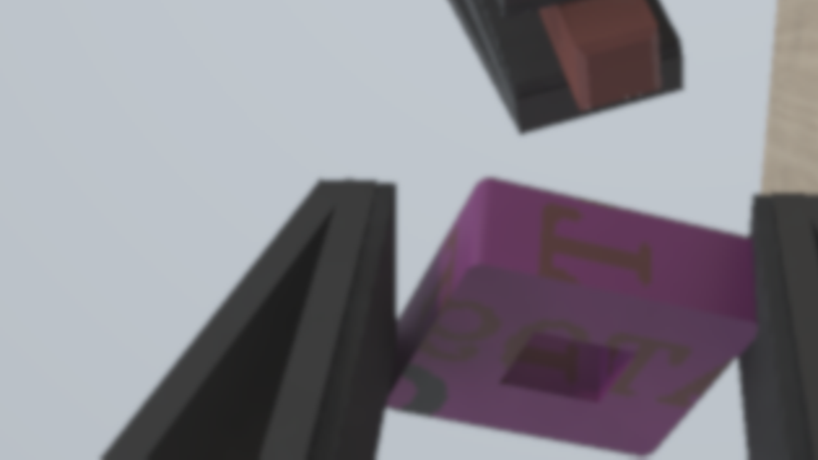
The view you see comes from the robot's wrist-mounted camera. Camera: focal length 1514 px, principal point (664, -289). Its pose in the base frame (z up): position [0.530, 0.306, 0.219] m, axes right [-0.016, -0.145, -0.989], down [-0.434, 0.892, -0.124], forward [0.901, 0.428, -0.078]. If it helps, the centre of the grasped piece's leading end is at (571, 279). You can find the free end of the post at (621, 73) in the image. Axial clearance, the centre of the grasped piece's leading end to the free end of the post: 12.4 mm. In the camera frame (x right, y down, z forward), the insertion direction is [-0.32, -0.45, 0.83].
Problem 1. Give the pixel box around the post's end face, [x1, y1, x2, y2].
[585, 38, 655, 107]
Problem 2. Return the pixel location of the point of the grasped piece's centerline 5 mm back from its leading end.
(568, 351)
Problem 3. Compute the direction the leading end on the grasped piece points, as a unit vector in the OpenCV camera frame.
[-0.01, -0.63, 0.78]
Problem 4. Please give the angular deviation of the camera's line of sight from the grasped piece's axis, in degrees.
59°
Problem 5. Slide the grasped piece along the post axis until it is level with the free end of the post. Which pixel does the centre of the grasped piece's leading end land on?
(525, 150)
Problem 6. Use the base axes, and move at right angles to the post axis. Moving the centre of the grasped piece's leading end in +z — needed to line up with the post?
no
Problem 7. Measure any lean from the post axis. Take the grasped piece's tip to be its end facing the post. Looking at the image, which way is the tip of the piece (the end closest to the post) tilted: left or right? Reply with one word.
right
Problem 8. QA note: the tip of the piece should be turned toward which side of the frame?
Left
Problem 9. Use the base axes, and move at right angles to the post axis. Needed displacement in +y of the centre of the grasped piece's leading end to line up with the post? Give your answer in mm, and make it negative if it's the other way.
-6.4
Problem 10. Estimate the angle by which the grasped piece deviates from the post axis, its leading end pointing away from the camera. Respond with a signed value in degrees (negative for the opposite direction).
-6
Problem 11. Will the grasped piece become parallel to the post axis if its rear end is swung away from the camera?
no
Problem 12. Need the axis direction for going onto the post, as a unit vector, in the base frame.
[0.95, 0.00, 0.31]
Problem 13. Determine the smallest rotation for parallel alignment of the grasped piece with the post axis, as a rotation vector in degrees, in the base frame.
[-4, -16, 13]
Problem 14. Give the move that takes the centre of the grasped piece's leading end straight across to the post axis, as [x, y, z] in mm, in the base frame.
[2.0, -6.4, -6.2]
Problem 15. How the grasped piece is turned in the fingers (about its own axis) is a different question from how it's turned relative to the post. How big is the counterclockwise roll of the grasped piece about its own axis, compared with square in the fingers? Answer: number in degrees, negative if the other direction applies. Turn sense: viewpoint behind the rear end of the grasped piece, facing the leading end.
-19
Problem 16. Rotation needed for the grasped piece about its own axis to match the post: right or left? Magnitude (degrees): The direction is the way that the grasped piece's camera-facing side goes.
left, 24°
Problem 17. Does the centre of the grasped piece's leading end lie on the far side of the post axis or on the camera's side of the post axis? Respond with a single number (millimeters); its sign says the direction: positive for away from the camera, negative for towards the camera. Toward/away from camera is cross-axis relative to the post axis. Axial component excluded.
+3.2
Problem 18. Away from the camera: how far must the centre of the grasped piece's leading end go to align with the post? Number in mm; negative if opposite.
-3.2
